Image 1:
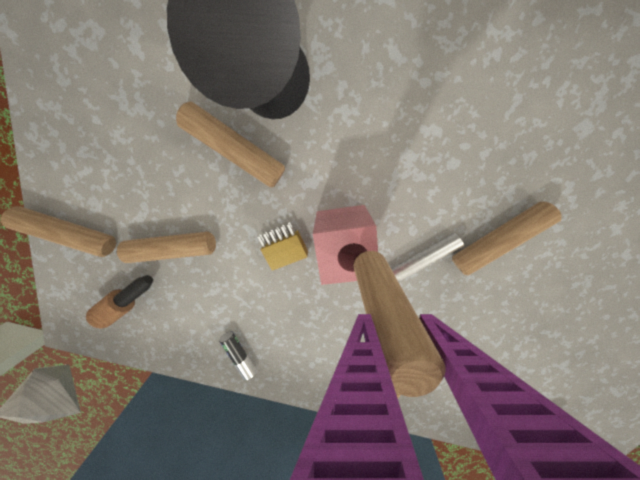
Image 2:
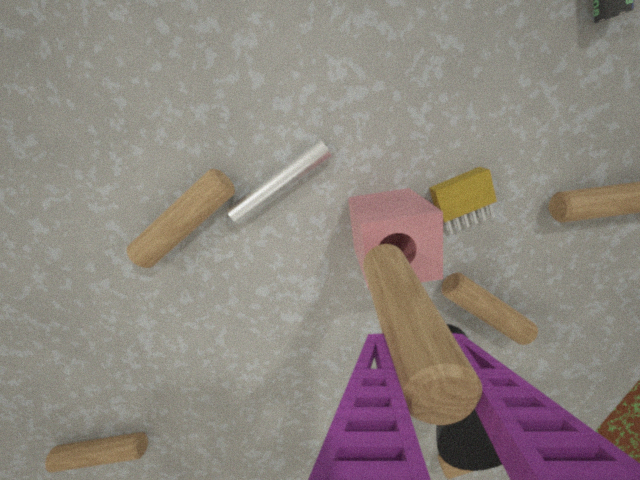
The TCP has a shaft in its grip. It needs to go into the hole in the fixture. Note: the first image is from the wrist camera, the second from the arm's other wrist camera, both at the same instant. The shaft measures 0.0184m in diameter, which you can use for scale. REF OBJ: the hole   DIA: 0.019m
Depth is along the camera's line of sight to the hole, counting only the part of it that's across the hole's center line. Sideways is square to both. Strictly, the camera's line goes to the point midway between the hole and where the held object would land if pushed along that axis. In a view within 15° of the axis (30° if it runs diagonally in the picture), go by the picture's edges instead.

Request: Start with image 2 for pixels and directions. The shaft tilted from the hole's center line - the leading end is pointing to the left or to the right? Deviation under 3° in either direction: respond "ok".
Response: ok
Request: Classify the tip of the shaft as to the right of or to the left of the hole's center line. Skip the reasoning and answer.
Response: left
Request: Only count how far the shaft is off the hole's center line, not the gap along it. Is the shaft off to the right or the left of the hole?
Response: It's off to the left.
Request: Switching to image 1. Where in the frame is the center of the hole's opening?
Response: (353, 257)
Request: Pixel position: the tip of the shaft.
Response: (369, 264)
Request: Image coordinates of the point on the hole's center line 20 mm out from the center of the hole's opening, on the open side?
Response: (356, 274)
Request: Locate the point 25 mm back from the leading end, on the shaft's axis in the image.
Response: (379, 288)
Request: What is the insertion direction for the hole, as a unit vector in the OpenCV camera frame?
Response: [0.03, -0.37, 0.93]
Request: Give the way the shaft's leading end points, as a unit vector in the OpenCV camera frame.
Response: [0.00, -0.37, 0.93]
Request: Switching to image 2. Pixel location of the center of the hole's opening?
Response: (396, 251)
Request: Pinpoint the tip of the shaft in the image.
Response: (383, 261)
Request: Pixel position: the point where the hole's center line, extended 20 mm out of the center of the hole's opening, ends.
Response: (409, 271)
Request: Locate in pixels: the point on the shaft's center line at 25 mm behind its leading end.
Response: (396, 291)
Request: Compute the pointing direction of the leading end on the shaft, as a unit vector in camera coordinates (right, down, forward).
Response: [0.00, -0.37, 0.93]
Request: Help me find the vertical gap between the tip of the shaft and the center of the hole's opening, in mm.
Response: 9.4 mm
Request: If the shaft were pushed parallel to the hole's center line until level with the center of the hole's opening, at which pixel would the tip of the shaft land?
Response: (378, 253)
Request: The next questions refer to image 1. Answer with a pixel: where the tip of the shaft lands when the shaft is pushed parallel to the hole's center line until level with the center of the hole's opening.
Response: (367, 257)
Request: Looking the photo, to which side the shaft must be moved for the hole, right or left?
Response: Left
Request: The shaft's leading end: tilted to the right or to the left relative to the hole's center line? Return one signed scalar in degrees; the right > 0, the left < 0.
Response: -2
